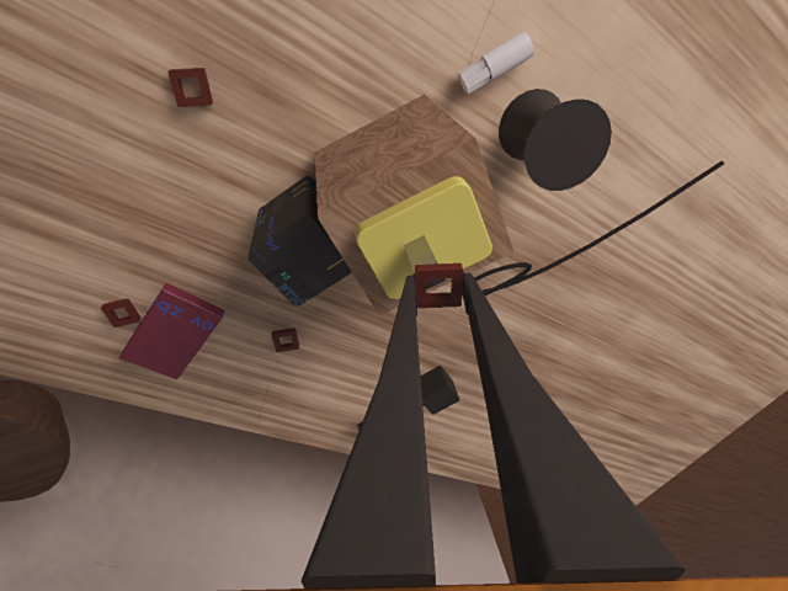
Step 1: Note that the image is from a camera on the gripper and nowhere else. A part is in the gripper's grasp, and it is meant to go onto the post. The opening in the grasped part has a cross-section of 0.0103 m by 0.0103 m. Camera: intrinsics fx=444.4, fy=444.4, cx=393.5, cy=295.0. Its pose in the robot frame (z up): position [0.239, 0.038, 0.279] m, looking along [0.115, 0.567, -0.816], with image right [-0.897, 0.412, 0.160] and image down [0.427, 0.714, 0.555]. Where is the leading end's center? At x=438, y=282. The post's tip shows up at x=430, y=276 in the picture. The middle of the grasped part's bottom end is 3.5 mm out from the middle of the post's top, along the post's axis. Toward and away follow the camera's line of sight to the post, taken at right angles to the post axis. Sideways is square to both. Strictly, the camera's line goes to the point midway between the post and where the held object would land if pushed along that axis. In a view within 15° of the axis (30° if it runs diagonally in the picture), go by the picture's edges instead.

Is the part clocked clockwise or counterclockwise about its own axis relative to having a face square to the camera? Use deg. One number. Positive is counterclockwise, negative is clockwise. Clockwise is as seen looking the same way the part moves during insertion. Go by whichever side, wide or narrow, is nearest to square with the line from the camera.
-7
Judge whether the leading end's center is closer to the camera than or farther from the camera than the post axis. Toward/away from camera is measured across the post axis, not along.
Farther
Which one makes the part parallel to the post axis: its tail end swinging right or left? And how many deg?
Right, 10°
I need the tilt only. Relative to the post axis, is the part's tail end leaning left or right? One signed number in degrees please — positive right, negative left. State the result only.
-10
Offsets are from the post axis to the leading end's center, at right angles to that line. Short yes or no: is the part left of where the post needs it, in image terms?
No
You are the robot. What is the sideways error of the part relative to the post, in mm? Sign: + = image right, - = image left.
+1.8 mm
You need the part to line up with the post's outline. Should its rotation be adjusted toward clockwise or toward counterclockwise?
It should be adjusted toward counterclockwise.
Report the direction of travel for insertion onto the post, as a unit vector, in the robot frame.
[0.00, 0.00, -1.00]
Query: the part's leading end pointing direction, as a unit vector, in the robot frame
[-0.17, 0.01, -0.99]
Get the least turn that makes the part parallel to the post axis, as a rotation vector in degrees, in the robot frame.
[0, -10, 0]
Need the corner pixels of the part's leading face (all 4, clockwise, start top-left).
x=414, y=264, x=462, y=262, x=460, y=299, x=415, y=301
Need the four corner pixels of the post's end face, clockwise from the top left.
x=414, y=272, x=437, y=261, x=446, y=280, x=423, y=290
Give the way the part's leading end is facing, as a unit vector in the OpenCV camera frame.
[-0.01, -0.61, 0.79]
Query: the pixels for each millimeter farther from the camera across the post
2.1
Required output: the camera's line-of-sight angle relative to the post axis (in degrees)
35°
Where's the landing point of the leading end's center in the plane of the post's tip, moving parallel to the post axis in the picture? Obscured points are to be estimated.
x=436, y=277
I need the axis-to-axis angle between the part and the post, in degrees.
10°
